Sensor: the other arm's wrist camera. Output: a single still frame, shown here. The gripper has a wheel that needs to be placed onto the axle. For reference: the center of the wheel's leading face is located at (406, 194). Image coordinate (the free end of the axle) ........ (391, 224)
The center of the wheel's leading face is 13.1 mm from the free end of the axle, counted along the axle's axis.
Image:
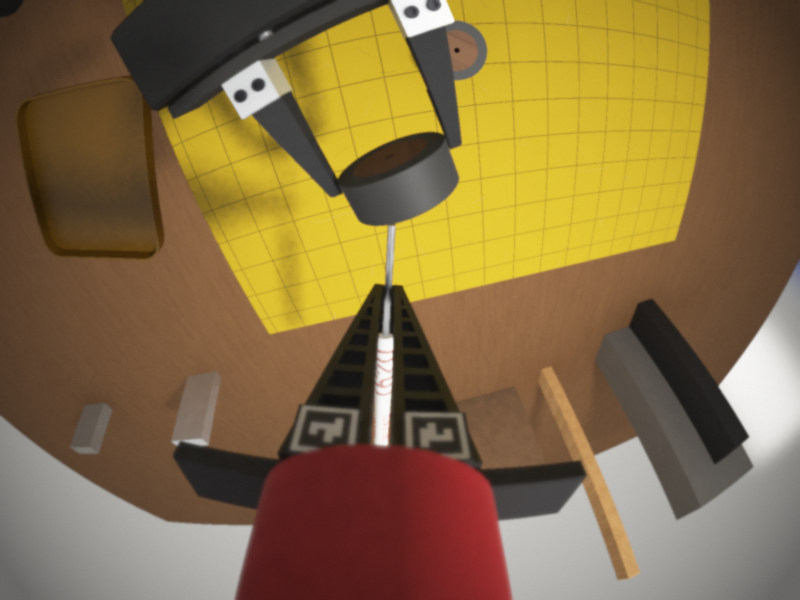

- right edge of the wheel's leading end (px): (459, 176)
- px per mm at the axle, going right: 2.2
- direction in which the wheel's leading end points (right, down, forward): [0.38, 0.68, 0.62]
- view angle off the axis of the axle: 68.4°
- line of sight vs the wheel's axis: 66.8°
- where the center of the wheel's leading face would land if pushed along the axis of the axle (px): (404, 221)
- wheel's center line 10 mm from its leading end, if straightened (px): (408, 172)
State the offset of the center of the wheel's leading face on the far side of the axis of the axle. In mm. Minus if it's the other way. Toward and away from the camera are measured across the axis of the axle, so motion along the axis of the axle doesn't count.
4.6
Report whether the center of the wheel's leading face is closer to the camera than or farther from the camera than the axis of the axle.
farther
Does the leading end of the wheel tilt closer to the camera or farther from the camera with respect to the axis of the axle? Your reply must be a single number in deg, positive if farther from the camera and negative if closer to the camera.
9.0
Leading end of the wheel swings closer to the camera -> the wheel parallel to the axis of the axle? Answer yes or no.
yes
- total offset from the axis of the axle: 7.4 mm
